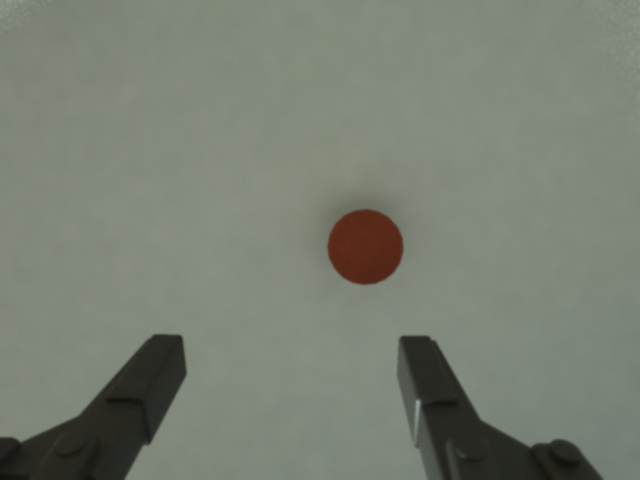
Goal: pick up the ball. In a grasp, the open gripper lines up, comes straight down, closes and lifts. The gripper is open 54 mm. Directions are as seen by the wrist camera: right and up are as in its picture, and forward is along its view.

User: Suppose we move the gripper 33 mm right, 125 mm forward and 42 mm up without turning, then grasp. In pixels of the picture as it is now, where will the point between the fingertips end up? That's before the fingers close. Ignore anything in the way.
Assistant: (366, 216)

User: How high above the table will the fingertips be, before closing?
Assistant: 27 mm

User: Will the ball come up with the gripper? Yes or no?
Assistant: No

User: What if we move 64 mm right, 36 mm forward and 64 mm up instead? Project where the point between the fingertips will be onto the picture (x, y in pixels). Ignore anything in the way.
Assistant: (487, 136)

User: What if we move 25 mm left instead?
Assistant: (193, 355)
